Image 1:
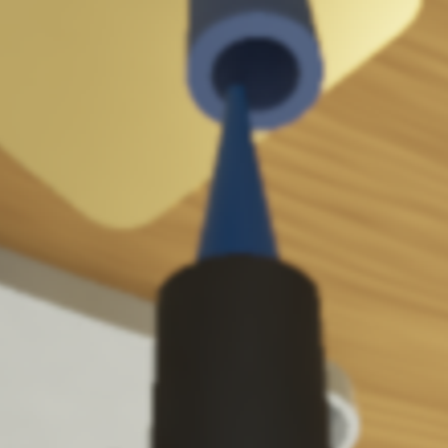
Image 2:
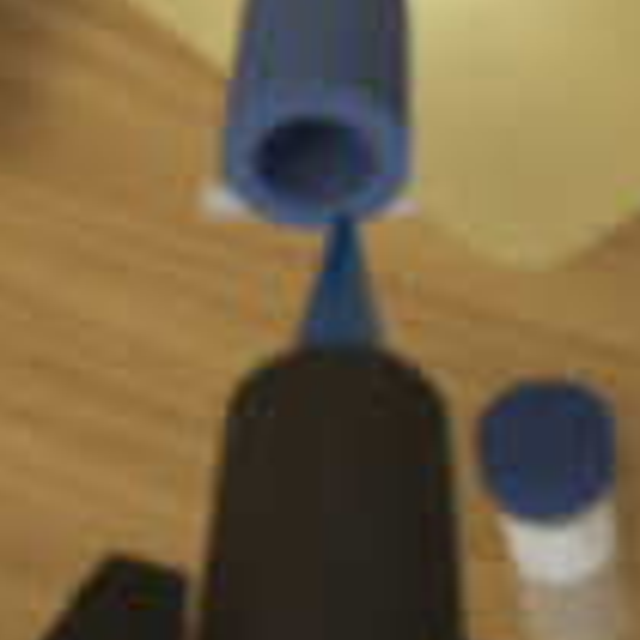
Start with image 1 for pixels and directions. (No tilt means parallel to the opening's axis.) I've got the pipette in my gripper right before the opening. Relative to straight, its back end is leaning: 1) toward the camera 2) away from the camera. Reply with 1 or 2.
2
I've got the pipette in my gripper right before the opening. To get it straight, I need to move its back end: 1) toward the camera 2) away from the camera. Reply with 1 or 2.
1
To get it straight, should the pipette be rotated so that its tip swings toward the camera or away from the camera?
Away from the camera
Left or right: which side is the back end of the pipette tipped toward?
Left
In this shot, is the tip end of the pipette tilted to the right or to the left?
It's tilted to the right.
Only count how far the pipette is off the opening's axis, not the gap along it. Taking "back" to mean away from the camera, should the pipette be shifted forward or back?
back
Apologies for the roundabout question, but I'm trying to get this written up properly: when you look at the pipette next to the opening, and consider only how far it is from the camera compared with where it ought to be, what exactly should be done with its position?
Move it farther from the camera
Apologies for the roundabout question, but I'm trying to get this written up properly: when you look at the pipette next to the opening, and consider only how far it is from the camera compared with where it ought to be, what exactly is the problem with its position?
It's too close to the camera
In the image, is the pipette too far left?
Yes
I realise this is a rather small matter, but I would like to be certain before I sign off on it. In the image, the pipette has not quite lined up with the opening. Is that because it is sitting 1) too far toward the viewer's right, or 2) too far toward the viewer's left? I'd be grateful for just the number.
2
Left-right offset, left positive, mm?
3.0 mm
